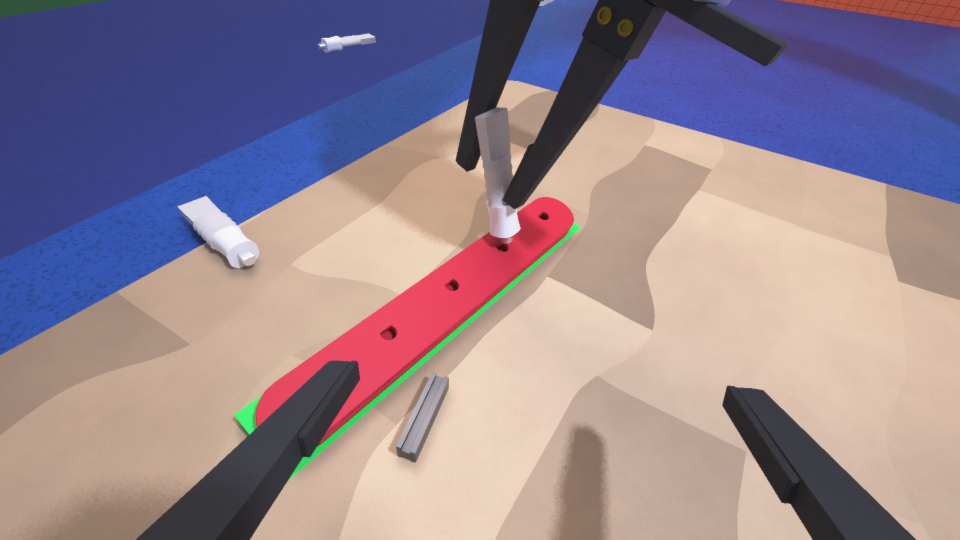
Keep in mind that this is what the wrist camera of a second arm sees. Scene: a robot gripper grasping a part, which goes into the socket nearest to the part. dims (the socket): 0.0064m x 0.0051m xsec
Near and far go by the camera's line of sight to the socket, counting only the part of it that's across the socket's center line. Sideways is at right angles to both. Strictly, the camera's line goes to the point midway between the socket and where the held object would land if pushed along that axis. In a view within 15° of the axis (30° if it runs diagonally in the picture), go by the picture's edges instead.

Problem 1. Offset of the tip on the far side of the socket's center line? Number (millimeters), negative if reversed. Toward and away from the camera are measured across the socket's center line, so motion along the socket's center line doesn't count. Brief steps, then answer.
Tip at [506, 240], socket at [502, 246]
Gap along the axis ≈ 3.2 mm
Pushed straight in, it lands at [504, 244]
Its miss has a component of 2.6 px away from the camera
Scale that way ≈ 1.44 px/mm
Offset = 2.6 / 1.44 = 1.8 mm
Final answer: 1.8
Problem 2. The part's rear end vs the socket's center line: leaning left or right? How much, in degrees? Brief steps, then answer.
Tip at [506, 240]
50 mm back along its center line: [494, 142]
If it were straight, that would be at [542, 163]
The difference has a component of 53.6 px left
At about 2.37 px/mm, that's 53.6 / 2.37 = 22.6 mm
Its rear end leans asin(22.6 / 50) = 27° that way, so its tip points right
Final answer: left, 27°
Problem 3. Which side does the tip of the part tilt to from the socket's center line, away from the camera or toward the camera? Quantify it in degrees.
toward, 11°
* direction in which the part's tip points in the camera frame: [0.13, 0.82, 0.56]
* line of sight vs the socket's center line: 43°
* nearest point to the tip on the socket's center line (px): [504, 242]
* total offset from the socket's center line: 1.9 mm
